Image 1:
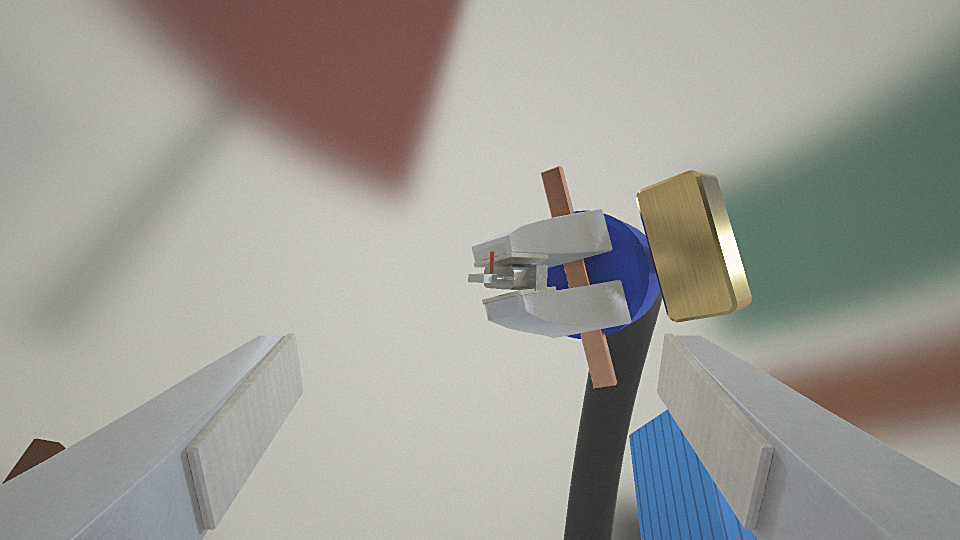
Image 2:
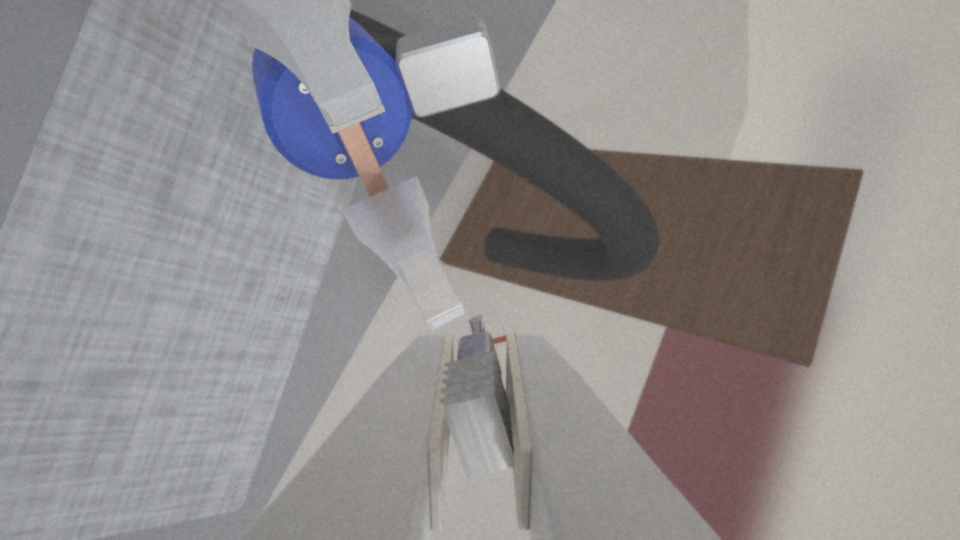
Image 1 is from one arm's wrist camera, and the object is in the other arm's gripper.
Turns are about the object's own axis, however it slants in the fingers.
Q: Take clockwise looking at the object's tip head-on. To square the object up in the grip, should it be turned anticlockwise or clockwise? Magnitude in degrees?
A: anticlockwise, 16°
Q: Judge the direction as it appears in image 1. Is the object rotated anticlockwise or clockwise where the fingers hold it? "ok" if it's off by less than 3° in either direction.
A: clockwise
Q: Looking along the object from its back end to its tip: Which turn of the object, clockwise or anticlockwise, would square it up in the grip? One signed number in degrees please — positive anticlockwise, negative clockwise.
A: -16
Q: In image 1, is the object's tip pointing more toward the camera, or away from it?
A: toward
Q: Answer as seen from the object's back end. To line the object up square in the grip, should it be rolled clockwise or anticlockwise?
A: clockwise
